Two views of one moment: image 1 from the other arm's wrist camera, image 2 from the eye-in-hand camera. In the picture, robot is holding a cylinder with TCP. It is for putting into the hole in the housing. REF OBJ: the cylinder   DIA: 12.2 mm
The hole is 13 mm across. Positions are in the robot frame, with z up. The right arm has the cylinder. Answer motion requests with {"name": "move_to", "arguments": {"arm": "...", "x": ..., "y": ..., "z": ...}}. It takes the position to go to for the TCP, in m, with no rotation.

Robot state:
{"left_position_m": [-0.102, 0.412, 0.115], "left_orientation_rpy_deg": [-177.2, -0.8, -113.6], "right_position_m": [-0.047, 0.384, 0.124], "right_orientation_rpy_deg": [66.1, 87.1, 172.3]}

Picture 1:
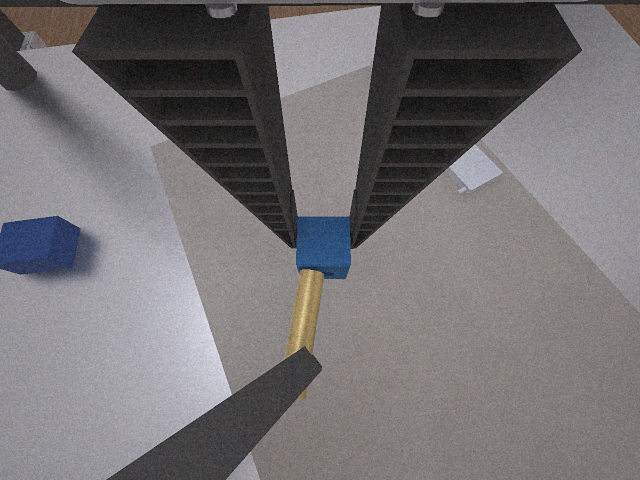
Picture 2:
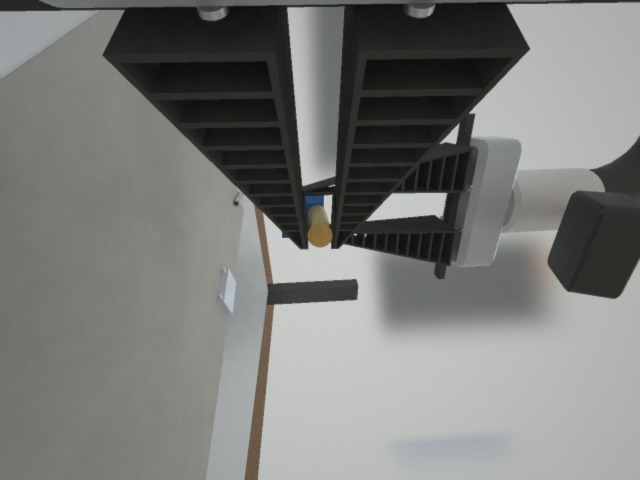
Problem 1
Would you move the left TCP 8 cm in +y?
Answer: {"name": "move_to", "arguments": {"arm": "left", "x": -0.102, "y": 0.492, "z": 0.115}}
